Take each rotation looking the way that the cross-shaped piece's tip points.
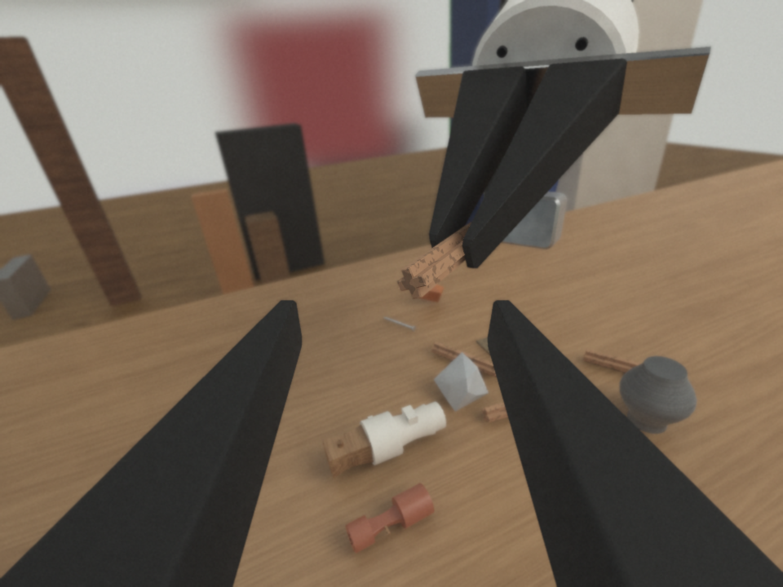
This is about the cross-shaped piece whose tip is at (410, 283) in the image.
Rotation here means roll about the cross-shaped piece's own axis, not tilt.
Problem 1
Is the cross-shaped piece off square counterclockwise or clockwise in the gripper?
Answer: clockwise
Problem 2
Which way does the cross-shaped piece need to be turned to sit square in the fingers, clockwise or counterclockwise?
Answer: counterclockwise
